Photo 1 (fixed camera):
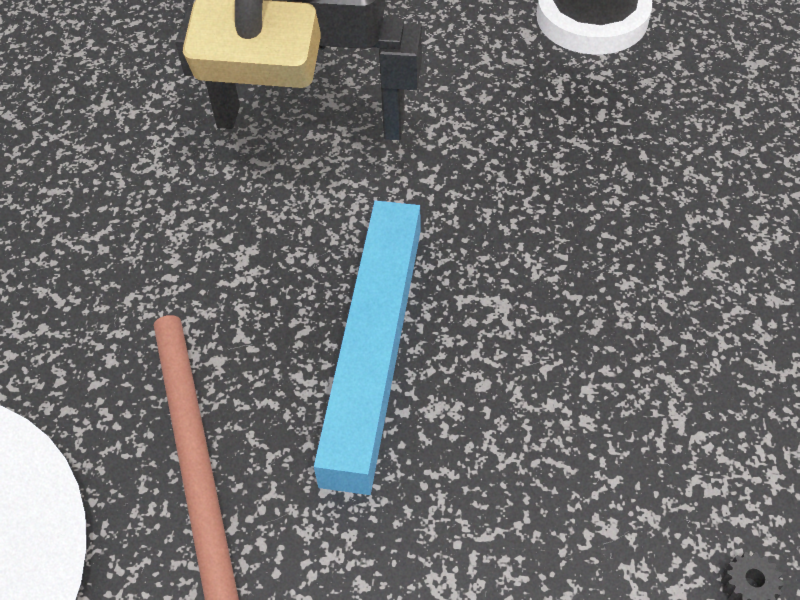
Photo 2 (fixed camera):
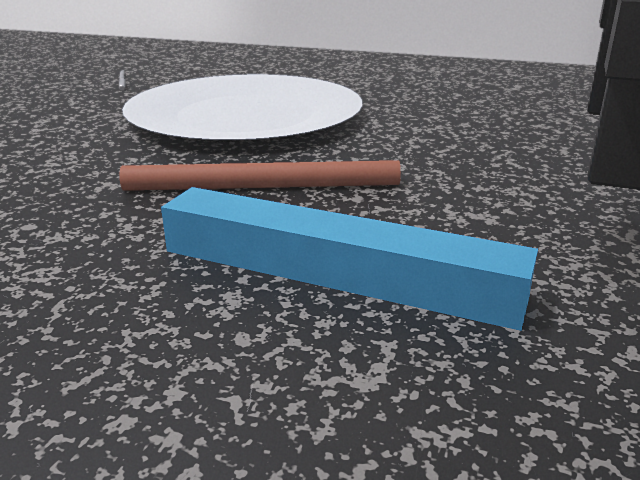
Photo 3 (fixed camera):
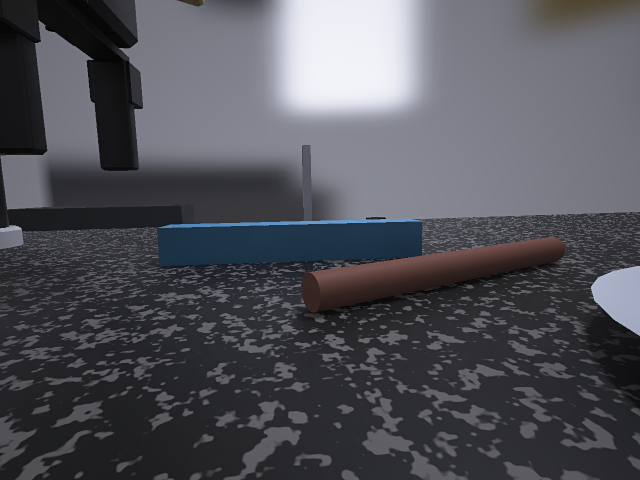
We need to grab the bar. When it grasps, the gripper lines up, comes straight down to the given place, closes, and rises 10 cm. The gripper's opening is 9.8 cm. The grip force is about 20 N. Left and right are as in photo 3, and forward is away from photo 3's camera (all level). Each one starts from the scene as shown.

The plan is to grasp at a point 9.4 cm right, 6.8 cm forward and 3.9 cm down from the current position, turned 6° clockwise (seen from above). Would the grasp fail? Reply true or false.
true

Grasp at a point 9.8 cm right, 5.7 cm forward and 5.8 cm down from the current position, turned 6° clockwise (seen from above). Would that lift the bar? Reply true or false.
true

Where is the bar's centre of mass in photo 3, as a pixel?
[293, 240]
